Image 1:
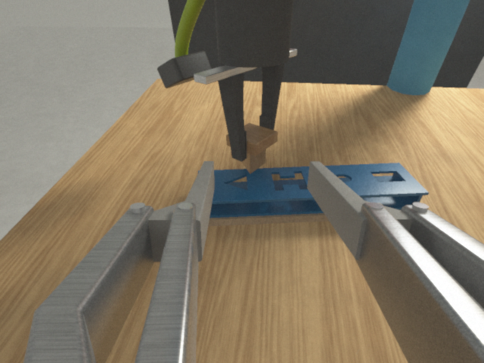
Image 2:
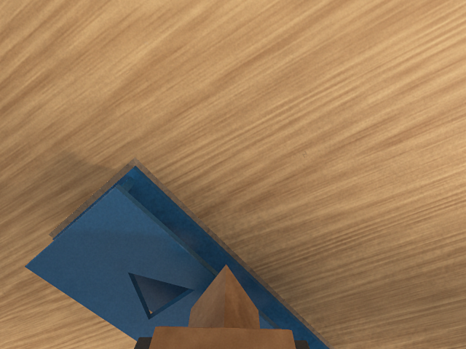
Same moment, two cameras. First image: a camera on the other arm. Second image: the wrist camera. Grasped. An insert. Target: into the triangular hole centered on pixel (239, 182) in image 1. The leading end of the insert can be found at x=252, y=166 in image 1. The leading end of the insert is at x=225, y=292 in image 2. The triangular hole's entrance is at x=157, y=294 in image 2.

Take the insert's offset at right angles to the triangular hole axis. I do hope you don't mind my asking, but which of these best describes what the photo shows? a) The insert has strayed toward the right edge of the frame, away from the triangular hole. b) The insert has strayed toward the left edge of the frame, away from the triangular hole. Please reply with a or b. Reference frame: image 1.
a
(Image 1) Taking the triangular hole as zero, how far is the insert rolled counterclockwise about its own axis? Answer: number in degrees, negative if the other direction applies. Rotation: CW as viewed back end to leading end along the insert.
-41.7
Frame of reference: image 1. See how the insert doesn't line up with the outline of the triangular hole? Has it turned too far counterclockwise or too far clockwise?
clockwise
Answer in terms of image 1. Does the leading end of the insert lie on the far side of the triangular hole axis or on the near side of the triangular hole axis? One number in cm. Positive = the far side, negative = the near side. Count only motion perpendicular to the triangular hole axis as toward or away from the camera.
2.6
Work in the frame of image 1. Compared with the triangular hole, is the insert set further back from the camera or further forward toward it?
Further back
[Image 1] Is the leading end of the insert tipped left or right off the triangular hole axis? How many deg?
right, 0.4°
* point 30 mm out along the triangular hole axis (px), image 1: x=238, y=157
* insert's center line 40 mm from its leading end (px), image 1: x=252, y=134
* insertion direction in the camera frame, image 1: [0.02, 0.82, 0.58]
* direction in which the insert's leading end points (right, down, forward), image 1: [0.03, 0.82, 0.58]
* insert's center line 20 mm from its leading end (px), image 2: x=223, y=340
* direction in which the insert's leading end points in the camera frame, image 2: [0.00, -0.40, 0.92]
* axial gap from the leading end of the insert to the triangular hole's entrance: 0.3 cm
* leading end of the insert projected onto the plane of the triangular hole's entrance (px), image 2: x=225, y=287
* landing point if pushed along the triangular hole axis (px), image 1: x=252, y=168
